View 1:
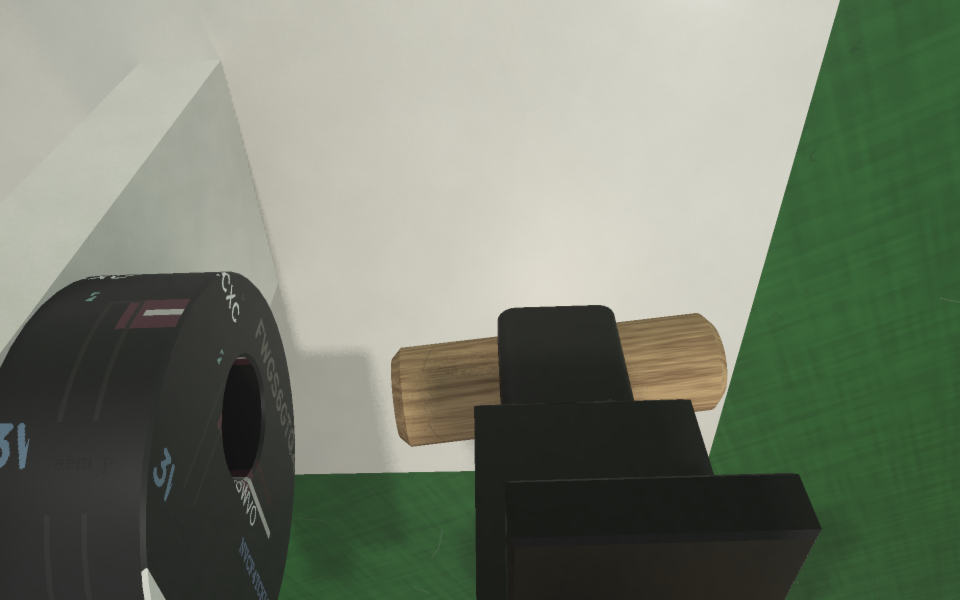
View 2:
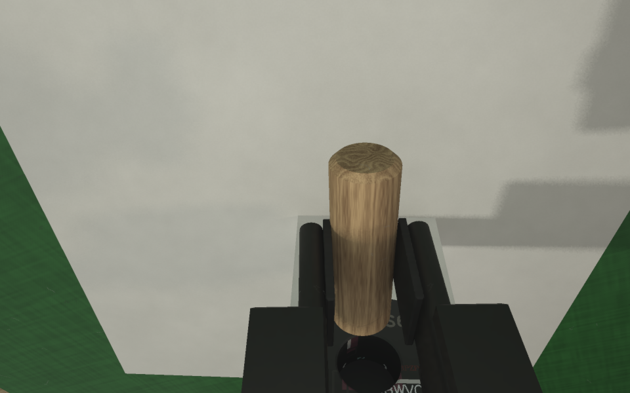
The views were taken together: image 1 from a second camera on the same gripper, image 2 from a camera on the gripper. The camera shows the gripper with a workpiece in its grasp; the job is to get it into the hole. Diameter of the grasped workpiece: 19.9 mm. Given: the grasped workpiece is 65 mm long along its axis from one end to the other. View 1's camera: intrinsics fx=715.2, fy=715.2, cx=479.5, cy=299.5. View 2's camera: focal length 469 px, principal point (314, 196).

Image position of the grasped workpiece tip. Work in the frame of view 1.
(396, 398)
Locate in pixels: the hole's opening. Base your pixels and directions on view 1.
(245, 417)
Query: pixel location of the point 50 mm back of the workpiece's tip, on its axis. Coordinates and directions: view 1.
(641, 368)
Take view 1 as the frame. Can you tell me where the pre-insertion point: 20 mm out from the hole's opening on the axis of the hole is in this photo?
(342, 414)
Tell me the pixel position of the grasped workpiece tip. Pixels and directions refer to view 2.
(361, 315)
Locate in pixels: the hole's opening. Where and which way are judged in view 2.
(369, 362)
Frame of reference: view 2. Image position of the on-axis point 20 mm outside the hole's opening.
(372, 333)
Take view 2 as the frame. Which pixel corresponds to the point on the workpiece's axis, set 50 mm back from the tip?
(364, 200)
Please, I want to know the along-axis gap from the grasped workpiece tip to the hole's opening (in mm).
32 mm
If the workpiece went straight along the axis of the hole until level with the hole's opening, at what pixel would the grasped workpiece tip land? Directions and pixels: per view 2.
(356, 363)
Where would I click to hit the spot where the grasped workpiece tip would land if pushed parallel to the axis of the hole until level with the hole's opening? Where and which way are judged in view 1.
(239, 402)
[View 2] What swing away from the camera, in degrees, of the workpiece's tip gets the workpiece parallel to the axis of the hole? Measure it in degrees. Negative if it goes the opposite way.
5
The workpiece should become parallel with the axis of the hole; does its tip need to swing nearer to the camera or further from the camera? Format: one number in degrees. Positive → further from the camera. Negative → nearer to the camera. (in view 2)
5
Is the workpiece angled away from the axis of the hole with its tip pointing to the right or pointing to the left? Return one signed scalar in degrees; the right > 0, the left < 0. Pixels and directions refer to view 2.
3
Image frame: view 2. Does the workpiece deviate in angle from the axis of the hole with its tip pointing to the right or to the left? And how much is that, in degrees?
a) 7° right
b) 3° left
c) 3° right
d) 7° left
c
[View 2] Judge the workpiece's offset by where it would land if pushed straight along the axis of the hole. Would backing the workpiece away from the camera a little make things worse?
No
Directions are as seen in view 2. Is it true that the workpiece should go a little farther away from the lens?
Yes
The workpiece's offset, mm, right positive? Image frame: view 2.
-5 mm
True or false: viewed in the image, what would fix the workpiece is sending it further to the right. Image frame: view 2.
True
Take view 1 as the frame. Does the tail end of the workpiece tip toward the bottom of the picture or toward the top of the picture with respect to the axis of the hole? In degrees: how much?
Up, 5°
